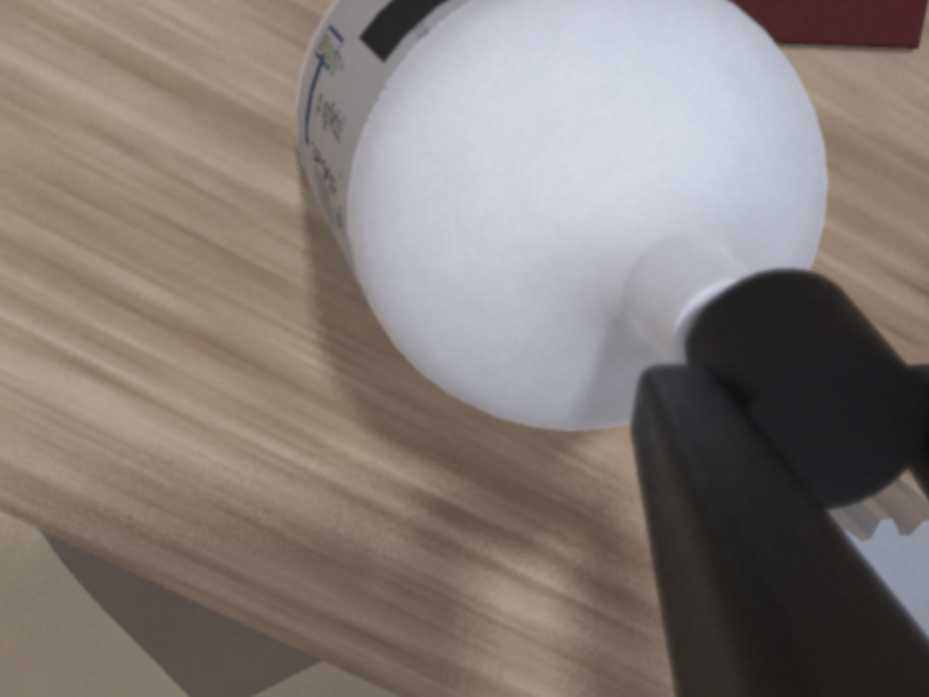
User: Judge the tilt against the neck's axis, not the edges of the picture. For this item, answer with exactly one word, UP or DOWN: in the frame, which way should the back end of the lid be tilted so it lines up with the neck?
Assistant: UP

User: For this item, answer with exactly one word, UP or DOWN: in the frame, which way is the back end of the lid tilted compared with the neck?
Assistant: DOWN

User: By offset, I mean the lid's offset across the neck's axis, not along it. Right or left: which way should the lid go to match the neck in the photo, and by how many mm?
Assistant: Left, 0.8 mm

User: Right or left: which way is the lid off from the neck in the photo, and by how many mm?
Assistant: Right, 0.8 mm

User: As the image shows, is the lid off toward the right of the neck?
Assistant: Yes

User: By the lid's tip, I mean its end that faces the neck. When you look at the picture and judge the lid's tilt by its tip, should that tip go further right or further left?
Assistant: The tip should go further left.

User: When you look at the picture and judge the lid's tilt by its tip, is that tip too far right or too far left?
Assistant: The tip is too far right.

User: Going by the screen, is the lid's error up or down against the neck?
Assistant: The error is up on the screen.

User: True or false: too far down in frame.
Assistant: False
